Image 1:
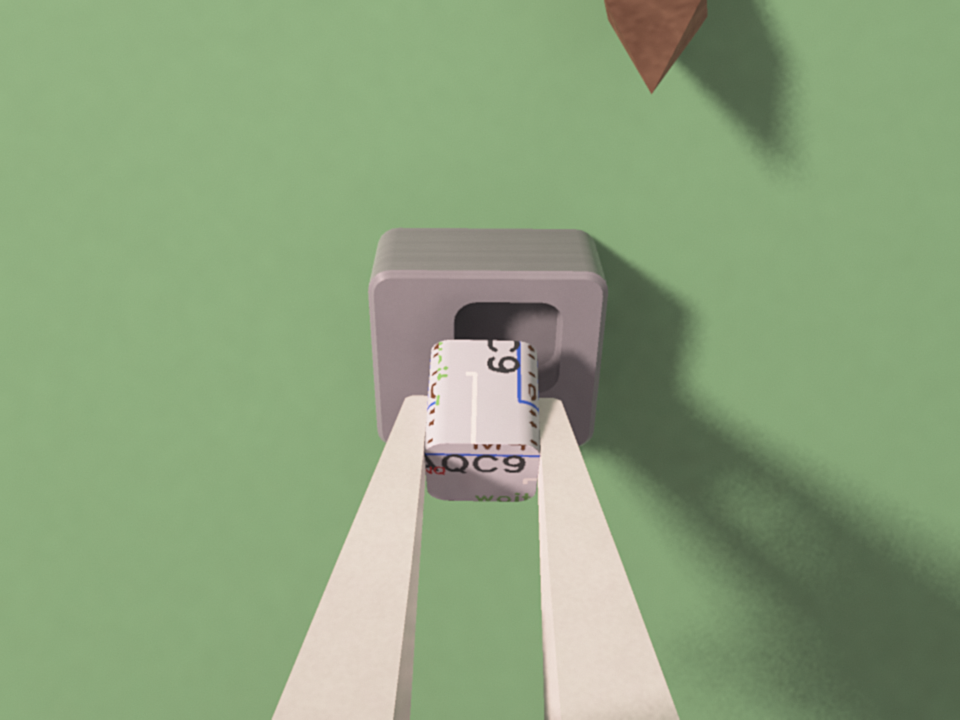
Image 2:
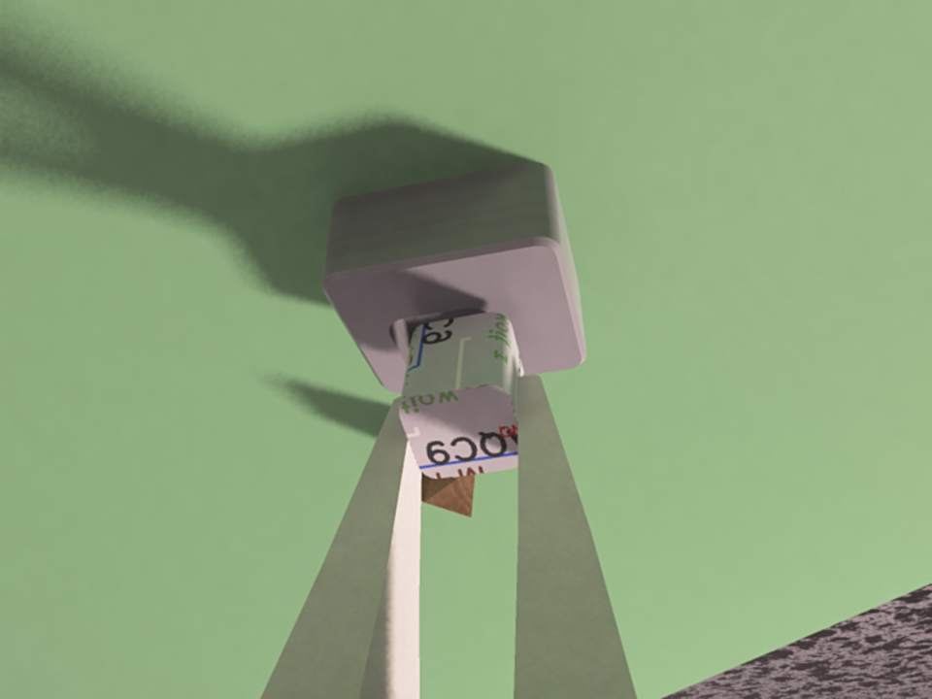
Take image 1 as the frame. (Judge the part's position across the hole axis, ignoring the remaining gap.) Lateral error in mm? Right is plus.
-4.4 mm

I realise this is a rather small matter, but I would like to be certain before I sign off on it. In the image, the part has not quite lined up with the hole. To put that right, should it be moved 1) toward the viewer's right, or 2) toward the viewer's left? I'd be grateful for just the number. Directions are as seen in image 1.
1

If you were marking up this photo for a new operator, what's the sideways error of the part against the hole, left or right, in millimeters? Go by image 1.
Left, 4.4 mm

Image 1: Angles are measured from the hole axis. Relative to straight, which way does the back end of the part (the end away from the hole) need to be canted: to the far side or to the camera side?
Camera side

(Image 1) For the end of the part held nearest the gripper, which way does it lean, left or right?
left

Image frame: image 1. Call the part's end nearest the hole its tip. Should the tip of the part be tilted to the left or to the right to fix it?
The tip should be tilted to the left.

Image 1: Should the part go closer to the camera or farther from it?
Closer

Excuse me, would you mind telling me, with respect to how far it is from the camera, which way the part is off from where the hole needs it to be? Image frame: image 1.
Too far from the camera

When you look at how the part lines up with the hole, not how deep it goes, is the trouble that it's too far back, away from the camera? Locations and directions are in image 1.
Yes
